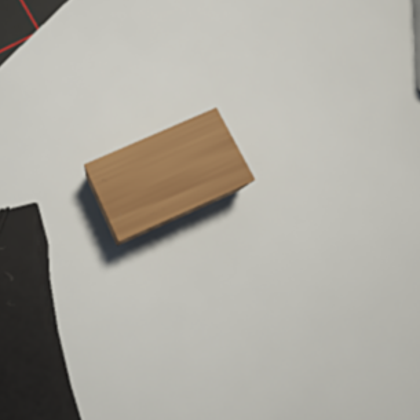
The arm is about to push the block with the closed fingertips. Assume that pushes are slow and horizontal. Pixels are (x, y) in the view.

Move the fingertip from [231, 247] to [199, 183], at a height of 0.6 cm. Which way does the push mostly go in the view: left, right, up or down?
up

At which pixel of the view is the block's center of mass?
[165, 178]

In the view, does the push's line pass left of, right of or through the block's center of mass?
Right of it

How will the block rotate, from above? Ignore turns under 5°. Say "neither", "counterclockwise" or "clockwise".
counterclockwise
